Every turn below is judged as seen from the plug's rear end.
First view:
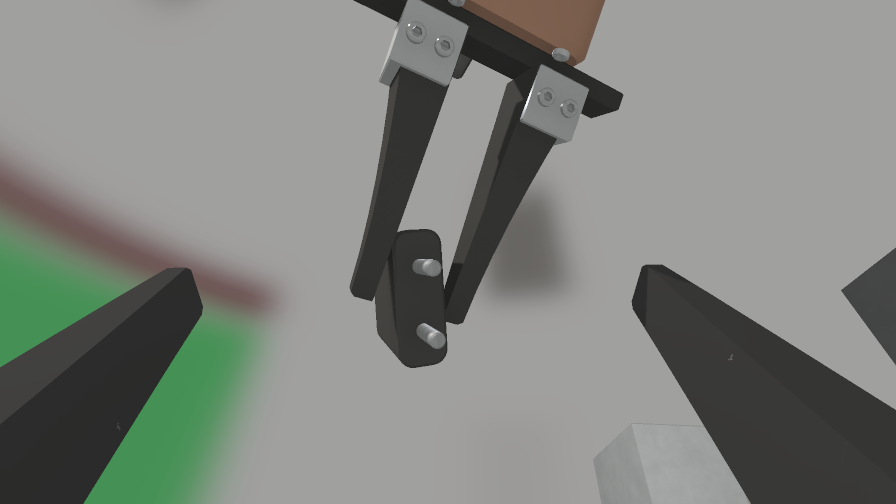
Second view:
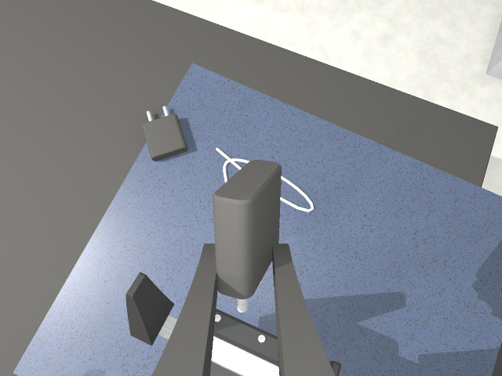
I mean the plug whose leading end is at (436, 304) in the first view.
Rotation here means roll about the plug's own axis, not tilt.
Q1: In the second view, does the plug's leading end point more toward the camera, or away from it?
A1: away
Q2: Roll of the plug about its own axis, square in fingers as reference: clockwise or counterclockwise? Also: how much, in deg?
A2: clockwise, 21°
